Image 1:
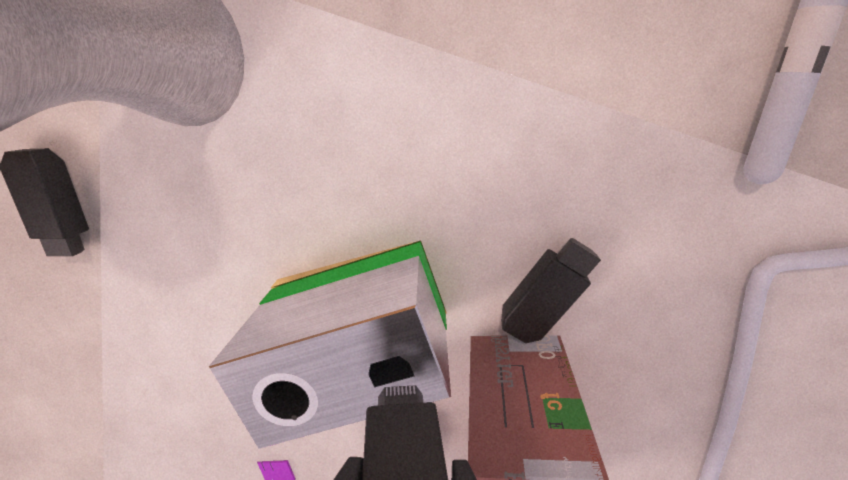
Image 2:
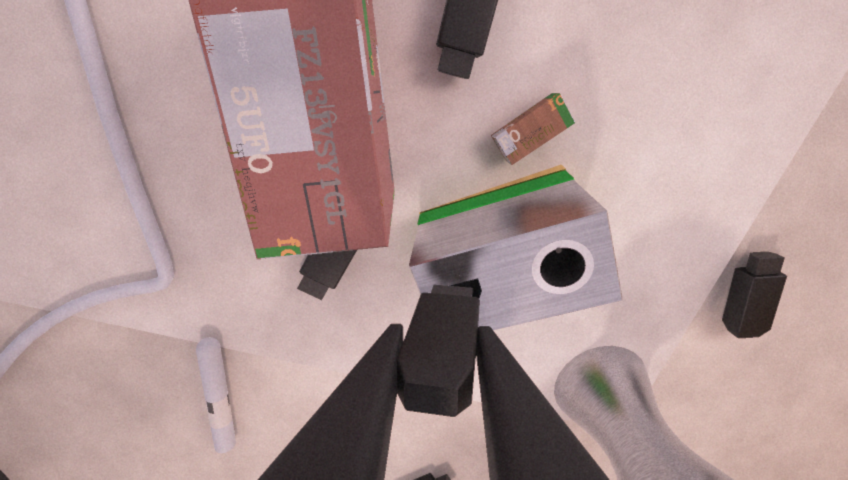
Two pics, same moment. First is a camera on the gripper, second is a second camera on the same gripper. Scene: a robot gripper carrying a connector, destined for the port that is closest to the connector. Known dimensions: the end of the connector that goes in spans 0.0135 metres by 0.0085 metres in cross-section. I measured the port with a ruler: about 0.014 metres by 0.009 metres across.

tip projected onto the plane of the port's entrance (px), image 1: x=402, y=379
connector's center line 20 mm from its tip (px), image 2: x=445, y=329
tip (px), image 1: x=400, y=396
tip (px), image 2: x=452, y=296
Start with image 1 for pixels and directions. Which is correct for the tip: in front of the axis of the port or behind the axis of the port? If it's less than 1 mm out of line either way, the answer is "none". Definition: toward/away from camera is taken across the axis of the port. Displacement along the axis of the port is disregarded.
behind
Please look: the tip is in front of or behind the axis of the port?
behind
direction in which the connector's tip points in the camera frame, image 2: [0.16, -0.37, 0.91]
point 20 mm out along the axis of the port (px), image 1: x=383, y=417
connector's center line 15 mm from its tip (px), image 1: x=402, y=436
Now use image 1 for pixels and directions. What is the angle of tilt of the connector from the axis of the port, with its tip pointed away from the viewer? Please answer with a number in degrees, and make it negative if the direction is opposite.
-0.3
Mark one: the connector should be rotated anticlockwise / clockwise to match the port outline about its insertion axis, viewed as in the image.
anticlockwise
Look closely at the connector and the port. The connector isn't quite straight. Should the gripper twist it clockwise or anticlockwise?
anticlockwise
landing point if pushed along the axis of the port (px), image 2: x=452, y=285
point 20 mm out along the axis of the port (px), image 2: x=464, y=325
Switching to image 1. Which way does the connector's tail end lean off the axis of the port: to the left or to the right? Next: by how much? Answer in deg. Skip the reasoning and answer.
5.9° right
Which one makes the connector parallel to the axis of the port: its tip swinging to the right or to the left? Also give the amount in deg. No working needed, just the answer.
5.9° right
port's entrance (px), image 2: x=463, y=293
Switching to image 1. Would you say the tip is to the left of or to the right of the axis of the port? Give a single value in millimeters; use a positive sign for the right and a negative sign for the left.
4.3
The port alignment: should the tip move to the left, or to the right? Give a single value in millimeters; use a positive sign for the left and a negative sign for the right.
4.3
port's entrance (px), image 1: x=389, y=371
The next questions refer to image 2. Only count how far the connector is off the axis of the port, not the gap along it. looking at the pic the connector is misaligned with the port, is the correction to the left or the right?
to the right
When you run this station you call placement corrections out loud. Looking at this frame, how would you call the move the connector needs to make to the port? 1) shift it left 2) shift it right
2
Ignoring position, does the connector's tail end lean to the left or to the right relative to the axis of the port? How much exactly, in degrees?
5.7° left
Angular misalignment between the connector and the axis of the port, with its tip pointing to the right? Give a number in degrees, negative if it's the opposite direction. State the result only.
5.7
